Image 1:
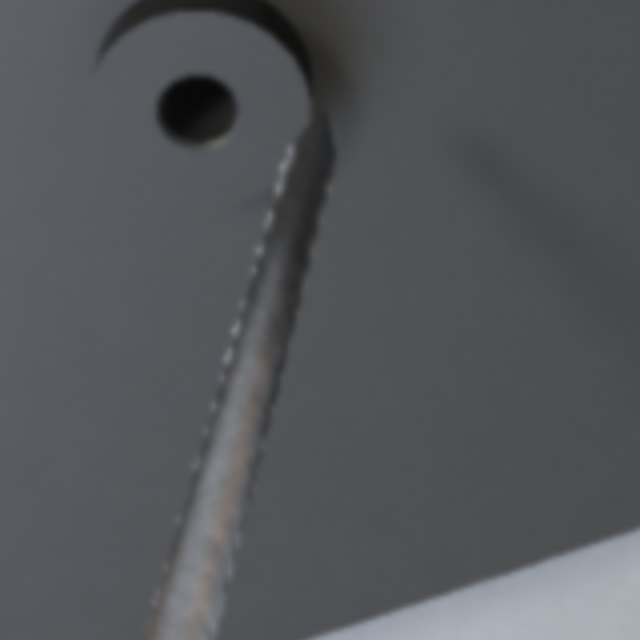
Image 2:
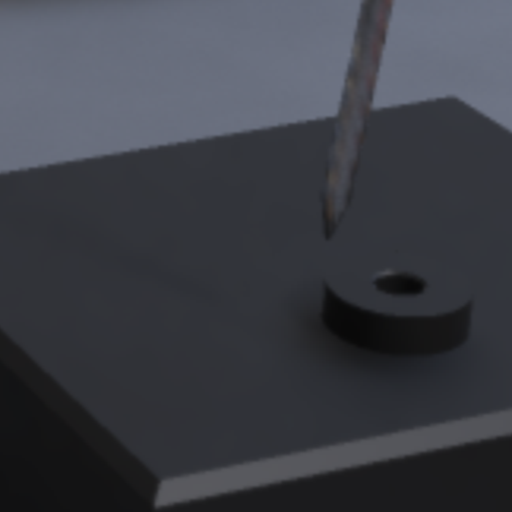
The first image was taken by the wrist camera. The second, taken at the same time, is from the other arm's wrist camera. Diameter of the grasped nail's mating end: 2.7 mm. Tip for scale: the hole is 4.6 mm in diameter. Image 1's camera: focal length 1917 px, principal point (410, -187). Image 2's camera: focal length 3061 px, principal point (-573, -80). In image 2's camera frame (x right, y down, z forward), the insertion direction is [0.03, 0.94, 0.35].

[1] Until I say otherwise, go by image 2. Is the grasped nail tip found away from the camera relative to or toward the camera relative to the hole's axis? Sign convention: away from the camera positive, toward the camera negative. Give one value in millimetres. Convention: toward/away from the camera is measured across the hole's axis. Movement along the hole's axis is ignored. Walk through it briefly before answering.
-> Image 2: tip at (327, 239), hole at (398, 283)
Image 1: tip at (323, 114), hole at (198, 112)
Let g be the gap along the axis, d the offset away from image 2's camera, and s the offset to the right in image 2
s ≈ -6.6 mm
In image 2 it looks 3.2 mm out along the axis: 0.9 g + 0.44 d + 0.01 s = 3.2
In image 1 it looks -0.9 mm out along the axis: 0.48 g + 0.87 d - 0.06 s = -0.9
Solving: g = 6.0 mm, d = -4.8 mm
So: -4.8
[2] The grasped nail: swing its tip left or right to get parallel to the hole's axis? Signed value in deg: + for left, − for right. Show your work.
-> Tip at (327, 239)
20 mm back along its center line: (370, 33)
If it were straight, that would be at (343, 39)
The difference has a component of 26.3 px right
At about 11.62 px/mm, that's 26.3 / 11.62 = 2.3 mm
Its back end leans asin(2.3 / 20) = 7° that way, so its tip points left
So: -7
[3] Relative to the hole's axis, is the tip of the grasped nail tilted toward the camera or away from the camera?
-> Toward
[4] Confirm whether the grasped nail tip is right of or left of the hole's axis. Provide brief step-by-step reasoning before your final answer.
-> Tip at (327, 239), hole at (398, 283)
Gap along the axis ≈ 6.0 mm
Pushed straight in, it lands at (322, 297)
Its miss has a component of 74.6 px left
Scale that way ≈ 11.27 px/mm
Offset = 74.6 / 11.27 = 6.6 mm
So: Left
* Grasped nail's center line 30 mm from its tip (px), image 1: (213, 516)
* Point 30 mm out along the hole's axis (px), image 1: (147, 436)
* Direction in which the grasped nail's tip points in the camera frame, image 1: [0.12, -0.43, 0.90]
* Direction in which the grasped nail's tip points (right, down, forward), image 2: [-0.12, 0.96, 0.26]
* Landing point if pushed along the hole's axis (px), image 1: (325, 64)
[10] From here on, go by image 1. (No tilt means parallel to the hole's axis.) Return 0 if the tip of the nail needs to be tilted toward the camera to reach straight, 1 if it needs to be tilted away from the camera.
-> 1
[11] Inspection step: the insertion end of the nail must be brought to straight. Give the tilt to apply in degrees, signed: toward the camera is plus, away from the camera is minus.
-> -6°
